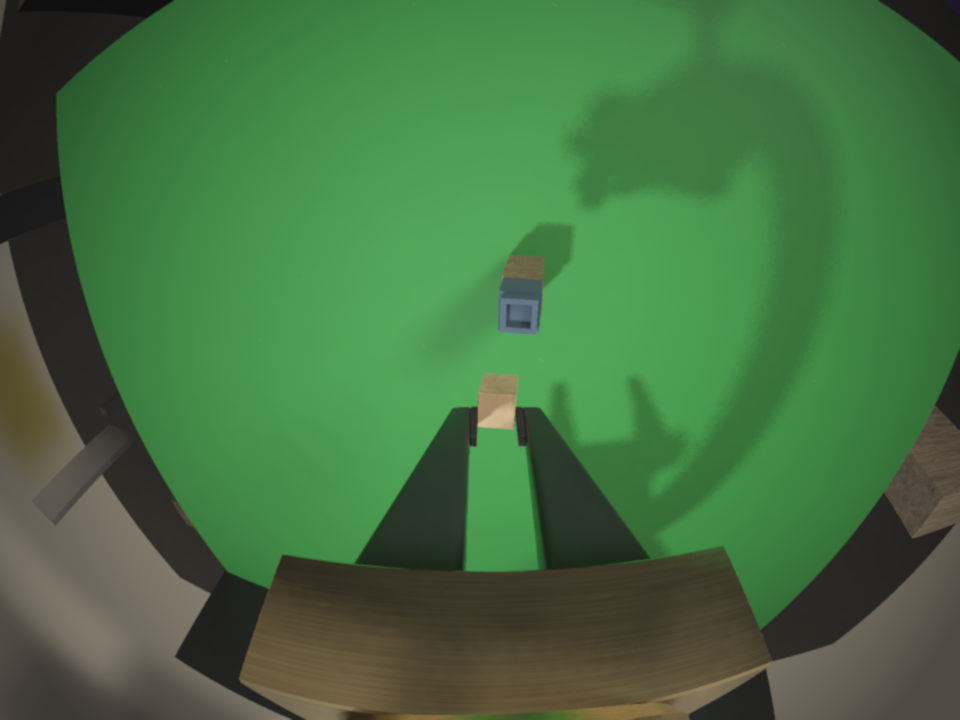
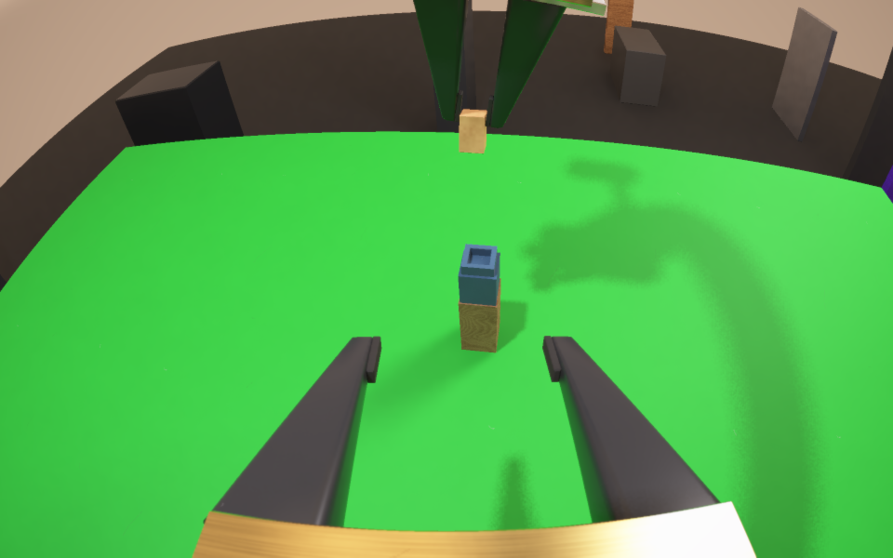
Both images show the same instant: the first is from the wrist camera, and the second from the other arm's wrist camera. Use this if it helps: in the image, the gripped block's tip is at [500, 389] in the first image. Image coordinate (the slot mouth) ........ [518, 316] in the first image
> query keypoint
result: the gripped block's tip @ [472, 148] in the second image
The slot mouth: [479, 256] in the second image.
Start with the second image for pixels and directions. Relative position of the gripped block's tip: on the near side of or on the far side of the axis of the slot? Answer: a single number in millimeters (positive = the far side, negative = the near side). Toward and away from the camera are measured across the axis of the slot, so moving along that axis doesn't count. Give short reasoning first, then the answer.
The second image: tip at [472, 148], slot at [479, 256]
The first image: tip at [500, 389], slot at [518, 316]
Let g be the gap along the axis, d the offset away from the second image's camera, and s the offset to the right in the second image
s ≈ -2.0 mm
In the second image it looks 62.8 mm out along the axis: 0.71 g + 0.7 d = 62.8
In the first image it looks 31.5 mm out along the axis: 0.39 g - 0.89 d - 0.23 s = 31.5
Solving: g = 85.8 mm, d = 2.7 mm
Final answer: +2.7

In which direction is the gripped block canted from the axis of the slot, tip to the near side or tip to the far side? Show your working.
If it were straight, the gripped block would be seen about 59° from end-on
It's seen about 69° from end-on
Its rear end leans 69 - 59 = 10° to the far side, so its tip points to the near side
Final answer: Near side
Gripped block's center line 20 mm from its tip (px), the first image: [496, 409]
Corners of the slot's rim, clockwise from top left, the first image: [506, 304], [531, 306], [530, 328], [505, 327]
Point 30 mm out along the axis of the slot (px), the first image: [515, 337]
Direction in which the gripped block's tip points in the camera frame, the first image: [0.12, -0.30, 0.95]
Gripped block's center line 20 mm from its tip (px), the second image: [473, 116]
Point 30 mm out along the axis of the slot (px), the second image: [478, 223]
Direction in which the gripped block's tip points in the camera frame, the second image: [0.01, 0.80, 0.59]
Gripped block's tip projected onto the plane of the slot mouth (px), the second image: [476, 253]
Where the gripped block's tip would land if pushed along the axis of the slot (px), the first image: [515, 313]
